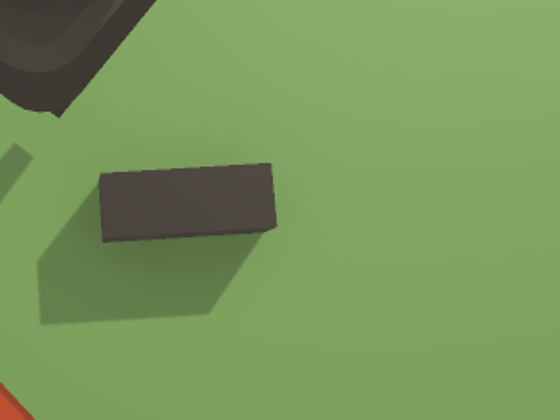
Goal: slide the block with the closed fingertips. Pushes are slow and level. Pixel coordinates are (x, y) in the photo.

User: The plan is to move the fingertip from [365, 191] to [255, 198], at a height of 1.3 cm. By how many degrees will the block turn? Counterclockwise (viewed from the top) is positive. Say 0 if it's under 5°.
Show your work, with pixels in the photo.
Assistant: In the photo, it goes mostly left.
The center of mass is at [184, 203].
The push's line passes through the center of mass.
Pushing left, through the center of mass, slides it with almost no turn.
Answer: 0
